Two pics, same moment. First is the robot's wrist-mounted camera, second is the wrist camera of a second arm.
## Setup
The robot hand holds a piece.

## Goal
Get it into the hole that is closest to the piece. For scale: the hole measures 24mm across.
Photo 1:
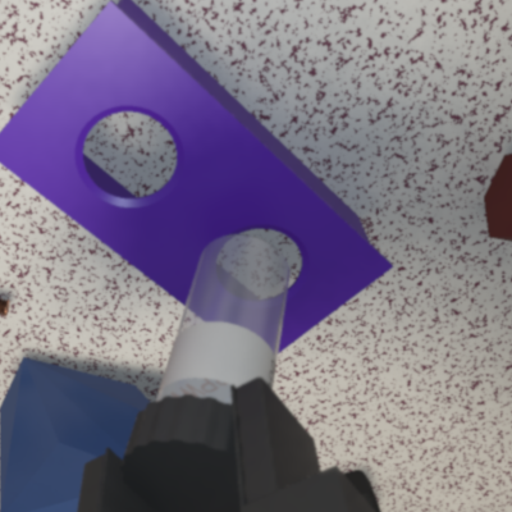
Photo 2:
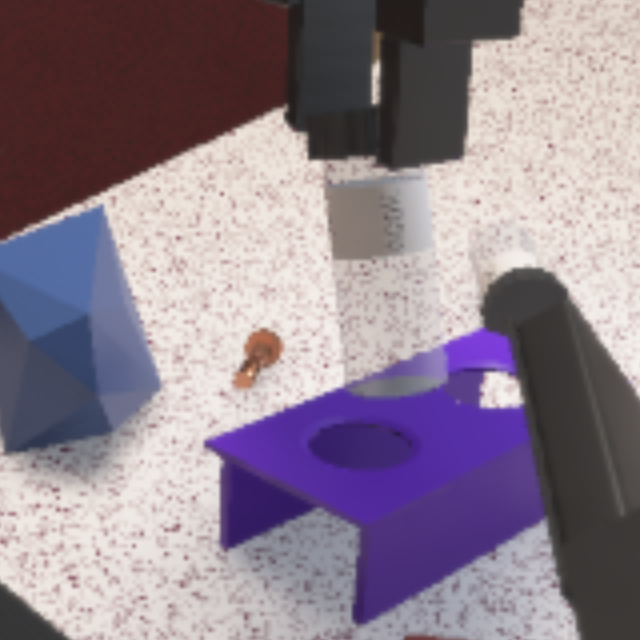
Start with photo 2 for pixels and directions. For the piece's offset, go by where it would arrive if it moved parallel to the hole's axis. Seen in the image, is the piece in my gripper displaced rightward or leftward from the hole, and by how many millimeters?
Rightward, 7.2 mm
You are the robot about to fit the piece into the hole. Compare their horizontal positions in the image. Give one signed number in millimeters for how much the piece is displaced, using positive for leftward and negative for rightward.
-7.2 mm
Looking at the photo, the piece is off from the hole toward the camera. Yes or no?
No
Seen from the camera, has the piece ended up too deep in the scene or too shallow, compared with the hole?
Too deep
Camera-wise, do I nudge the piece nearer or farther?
nearer
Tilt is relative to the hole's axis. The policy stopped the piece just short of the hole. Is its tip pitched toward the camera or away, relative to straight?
Its tip is pitched toward the camera.
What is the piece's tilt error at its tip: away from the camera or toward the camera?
The tip is off by 12° toward the camera.
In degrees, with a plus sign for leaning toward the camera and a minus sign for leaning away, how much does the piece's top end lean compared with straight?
-12°
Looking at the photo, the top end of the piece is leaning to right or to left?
left
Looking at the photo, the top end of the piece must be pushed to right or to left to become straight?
right
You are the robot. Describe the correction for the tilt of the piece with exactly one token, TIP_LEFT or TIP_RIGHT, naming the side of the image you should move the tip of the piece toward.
TIP_LEFT
